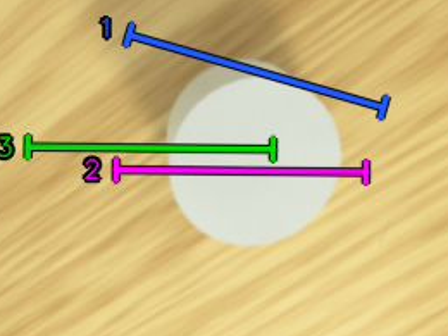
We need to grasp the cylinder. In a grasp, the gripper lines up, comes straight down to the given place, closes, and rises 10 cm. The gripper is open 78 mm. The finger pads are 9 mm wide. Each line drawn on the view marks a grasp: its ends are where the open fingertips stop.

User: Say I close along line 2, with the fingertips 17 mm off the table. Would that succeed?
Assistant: Yes.
